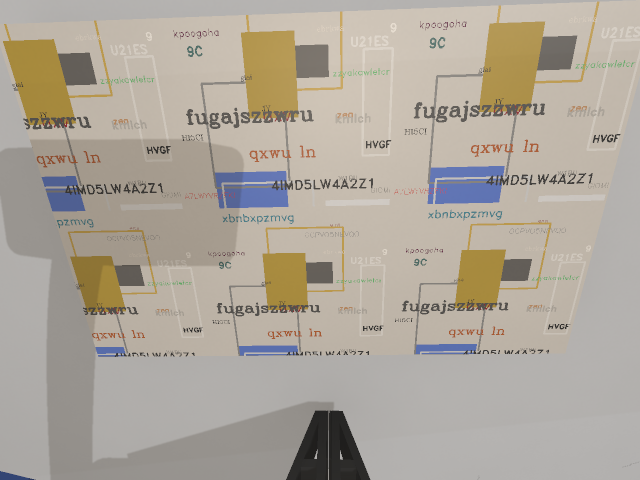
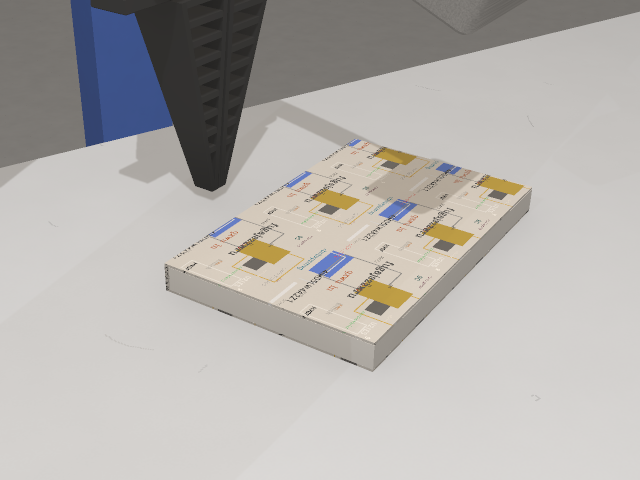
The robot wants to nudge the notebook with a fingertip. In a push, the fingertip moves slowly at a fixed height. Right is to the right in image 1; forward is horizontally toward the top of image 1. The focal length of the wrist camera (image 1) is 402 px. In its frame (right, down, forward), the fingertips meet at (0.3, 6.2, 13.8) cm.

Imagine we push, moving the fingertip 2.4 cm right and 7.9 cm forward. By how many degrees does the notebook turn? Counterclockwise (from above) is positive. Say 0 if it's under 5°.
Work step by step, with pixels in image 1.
The push goes from (328, 421) to (421, 202).
In image 1, it goes mostly up.
The center of mass is at (323, 206).
The push's line passes right of the center of mass.
Pushing up, right of the center of mass, turns it counterclockwise.
Answer: 26
